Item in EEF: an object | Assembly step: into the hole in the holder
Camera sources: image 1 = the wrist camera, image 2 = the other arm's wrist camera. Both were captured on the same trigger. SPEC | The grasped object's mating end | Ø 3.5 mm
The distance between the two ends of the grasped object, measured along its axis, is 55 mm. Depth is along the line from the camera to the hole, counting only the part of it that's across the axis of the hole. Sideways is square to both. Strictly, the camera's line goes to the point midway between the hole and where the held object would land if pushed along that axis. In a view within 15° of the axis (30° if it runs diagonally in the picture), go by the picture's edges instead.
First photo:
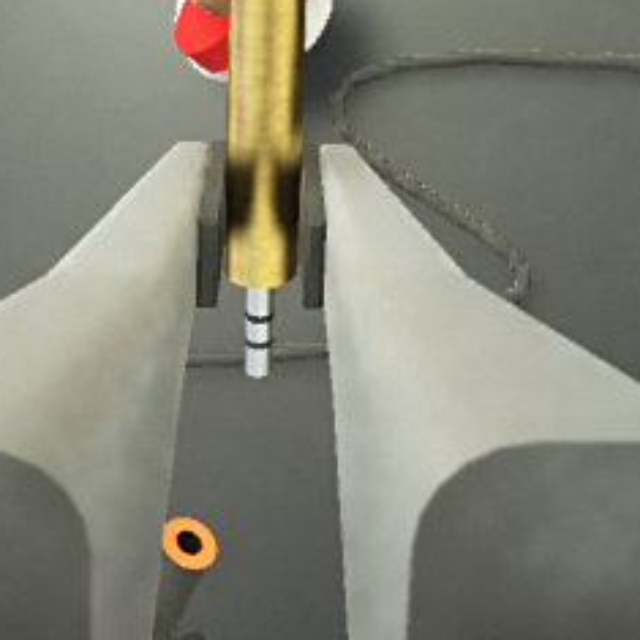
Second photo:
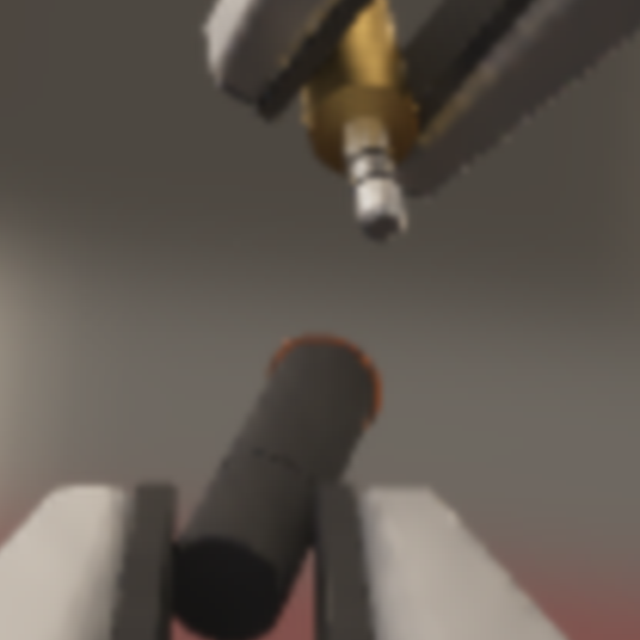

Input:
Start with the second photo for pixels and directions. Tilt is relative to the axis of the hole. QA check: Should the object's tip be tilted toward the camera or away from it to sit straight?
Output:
The tip should be tilted 3° toward the camera.
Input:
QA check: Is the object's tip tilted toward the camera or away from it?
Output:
The tip is tilted 3° away from the camera.
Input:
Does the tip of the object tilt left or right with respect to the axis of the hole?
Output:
right
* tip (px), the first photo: (258, 372)
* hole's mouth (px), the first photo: (189, 542)
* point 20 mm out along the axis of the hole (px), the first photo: (248, 418)
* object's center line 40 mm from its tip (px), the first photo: (266, 66)
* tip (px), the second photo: (384, 226)
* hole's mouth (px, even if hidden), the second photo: (324, 388)
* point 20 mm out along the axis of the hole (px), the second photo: (385, 266)
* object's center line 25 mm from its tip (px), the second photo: (349, 65)
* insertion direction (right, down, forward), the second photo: [-0.19, 0.30, -0.93]
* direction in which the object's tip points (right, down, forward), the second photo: [0.13, 0.49, -0.86]
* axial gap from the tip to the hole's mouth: 26.3 mm
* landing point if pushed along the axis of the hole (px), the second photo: (303, 379)
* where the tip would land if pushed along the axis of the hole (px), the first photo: (179, 537)
